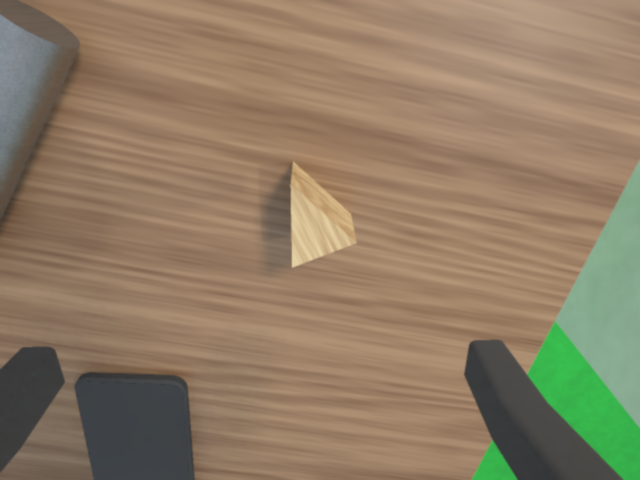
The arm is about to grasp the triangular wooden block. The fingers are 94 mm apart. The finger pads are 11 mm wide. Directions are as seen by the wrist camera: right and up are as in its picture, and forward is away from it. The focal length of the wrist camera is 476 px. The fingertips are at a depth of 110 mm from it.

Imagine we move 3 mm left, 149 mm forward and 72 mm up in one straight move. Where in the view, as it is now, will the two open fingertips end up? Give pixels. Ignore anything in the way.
(203, 160) and (376, 159)

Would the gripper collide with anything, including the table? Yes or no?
Yes
